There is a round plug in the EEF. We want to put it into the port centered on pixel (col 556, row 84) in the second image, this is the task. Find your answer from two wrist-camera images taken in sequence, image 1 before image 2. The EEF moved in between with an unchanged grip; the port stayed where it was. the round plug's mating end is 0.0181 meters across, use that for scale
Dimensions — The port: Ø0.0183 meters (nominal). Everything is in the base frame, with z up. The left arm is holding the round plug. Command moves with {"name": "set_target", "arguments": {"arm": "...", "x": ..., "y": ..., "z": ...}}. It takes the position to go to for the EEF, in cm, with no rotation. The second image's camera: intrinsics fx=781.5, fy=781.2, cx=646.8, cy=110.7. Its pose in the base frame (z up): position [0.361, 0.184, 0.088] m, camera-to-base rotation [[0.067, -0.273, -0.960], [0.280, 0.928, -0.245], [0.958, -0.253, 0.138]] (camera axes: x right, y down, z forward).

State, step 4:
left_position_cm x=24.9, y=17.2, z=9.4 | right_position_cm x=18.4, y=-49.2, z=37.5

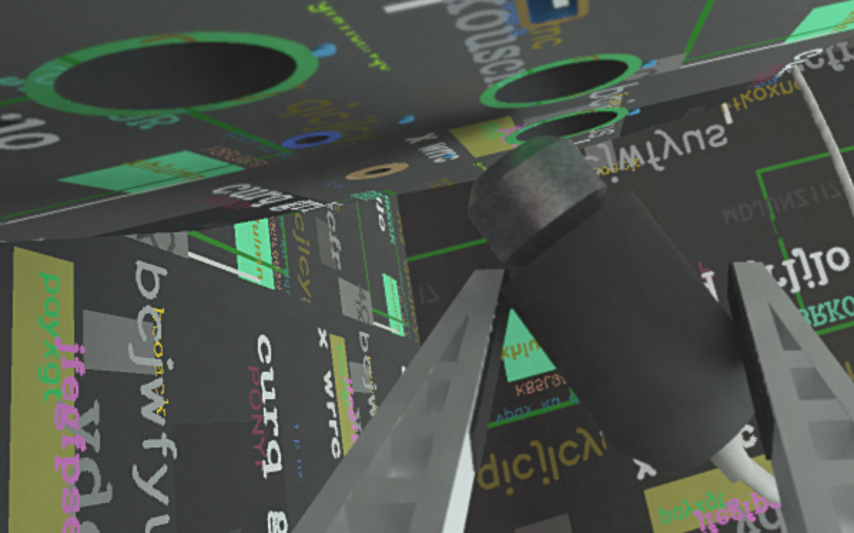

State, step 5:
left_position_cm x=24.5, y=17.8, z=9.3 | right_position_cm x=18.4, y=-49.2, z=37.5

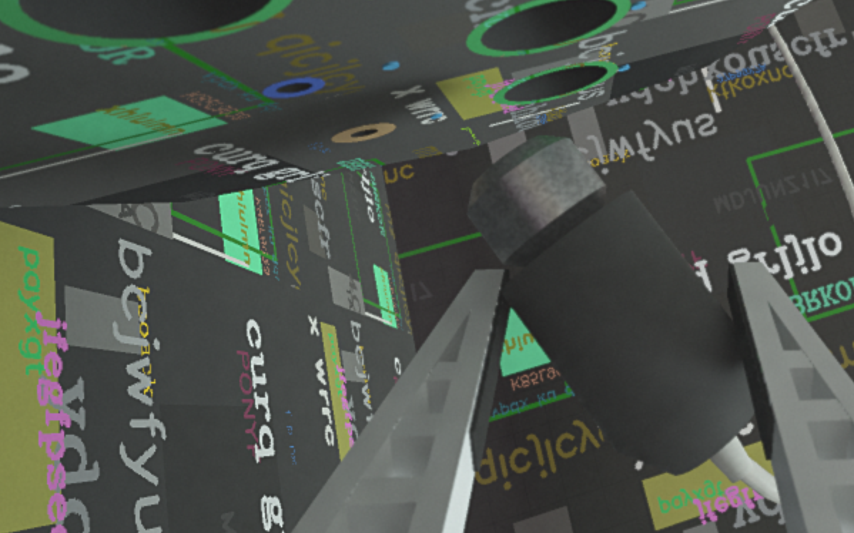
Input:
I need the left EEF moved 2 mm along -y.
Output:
{"name": "set_target", "arguments": {"arm": "left", "x": 24.5, "y": 17.6, "z": 9.3}}

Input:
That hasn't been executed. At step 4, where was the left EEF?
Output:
x=24.9, y=17.2, z=9.4

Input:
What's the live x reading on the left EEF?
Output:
24.5 cm

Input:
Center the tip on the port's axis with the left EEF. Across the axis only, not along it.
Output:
{"name": "set_target", "arguments": {"arm": "left", "x": 22.6, "y": 17.7, "z": 10.3}}
